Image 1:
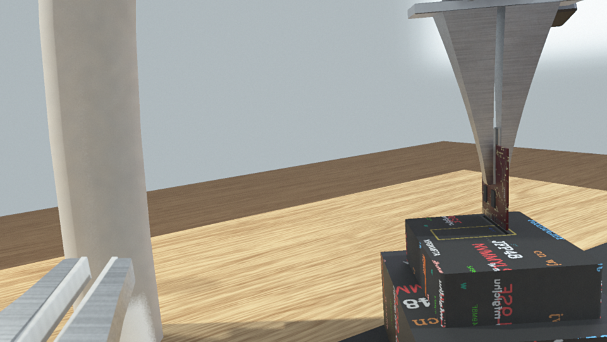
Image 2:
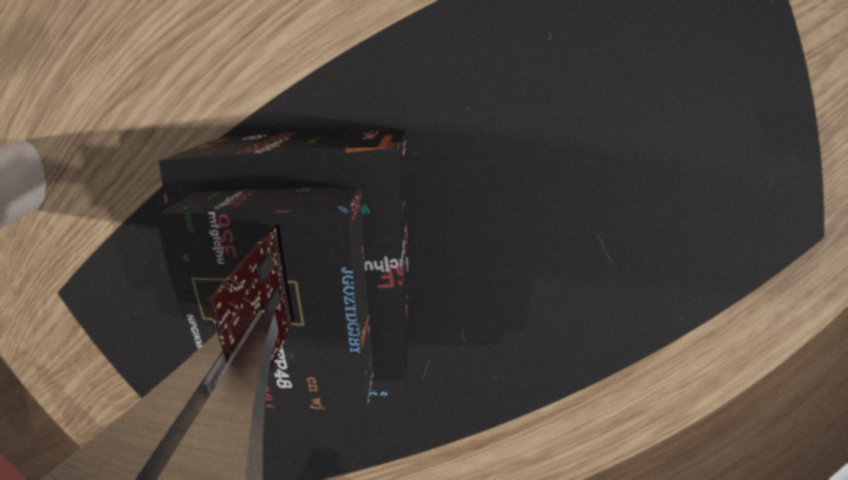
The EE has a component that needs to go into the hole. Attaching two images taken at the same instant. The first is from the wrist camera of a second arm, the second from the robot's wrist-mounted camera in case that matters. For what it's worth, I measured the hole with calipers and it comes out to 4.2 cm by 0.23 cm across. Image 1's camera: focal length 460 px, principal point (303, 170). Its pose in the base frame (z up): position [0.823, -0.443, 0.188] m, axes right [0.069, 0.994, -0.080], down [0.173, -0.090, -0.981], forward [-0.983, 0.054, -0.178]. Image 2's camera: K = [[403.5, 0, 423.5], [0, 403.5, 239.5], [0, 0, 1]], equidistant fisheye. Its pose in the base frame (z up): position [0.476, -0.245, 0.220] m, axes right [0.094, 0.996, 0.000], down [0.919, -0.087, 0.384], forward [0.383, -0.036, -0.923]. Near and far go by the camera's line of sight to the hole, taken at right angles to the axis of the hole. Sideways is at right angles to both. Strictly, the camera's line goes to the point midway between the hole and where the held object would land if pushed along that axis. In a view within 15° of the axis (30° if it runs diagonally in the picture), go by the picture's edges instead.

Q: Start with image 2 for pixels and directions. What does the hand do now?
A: It's lined up and straight, so slide it straight in.
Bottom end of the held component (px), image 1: (494, 221)
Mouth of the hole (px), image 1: (494, 224)
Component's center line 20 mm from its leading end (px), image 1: (494, 191)
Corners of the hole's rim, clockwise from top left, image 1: (481, 215), (485, 215), (509, 234), (506, 234)
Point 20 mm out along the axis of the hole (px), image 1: (494, 194)
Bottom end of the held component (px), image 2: (281, 278)
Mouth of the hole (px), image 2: (284, 276)
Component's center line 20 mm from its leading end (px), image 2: (264, 306)
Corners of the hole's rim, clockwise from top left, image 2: (273, 224), (279, 224), (295, 322), (289, 321)
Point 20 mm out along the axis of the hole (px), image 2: (266, 303)
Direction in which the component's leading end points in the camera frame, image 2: [0.00, -0.39, 0.92]
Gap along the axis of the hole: 2 mm
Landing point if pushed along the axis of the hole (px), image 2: (283, 276)
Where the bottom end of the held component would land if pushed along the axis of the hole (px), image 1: (494, 224)
